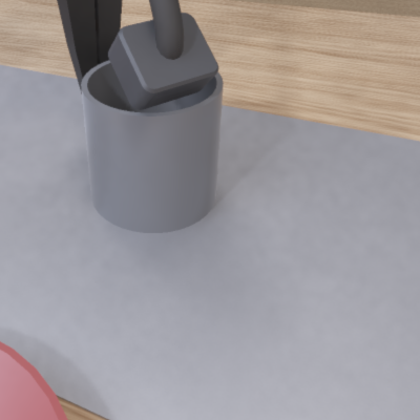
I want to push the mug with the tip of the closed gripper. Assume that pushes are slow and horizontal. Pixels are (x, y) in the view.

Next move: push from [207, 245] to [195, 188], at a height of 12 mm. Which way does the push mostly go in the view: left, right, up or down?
up

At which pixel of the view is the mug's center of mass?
[151, 143]

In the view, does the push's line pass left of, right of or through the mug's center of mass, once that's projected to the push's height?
Right of it

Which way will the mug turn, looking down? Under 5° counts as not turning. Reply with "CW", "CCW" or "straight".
CCW
